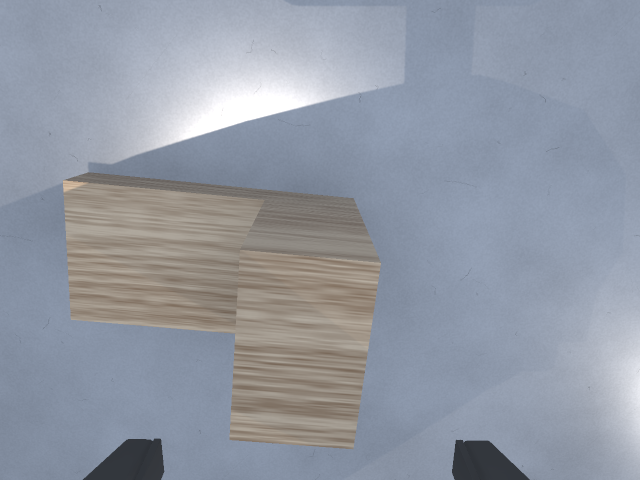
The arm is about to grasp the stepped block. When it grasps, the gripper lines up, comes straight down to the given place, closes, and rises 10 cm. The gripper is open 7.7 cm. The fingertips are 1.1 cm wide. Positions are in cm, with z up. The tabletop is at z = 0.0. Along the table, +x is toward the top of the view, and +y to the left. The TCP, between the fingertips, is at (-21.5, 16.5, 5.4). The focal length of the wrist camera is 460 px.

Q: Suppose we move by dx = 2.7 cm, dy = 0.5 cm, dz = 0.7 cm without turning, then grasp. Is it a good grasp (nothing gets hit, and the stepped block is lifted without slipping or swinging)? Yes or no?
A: Yes
